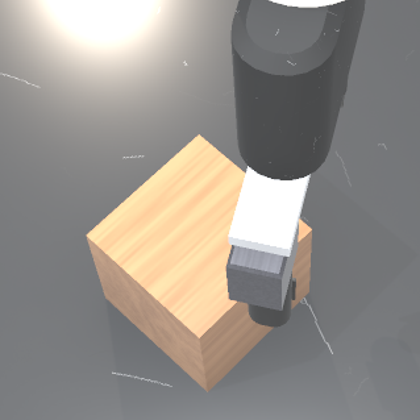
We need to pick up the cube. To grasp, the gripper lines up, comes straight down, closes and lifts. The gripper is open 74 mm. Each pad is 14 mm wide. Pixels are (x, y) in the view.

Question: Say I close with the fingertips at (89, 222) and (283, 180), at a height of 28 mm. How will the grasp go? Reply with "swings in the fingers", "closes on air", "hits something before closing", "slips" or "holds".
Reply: slips
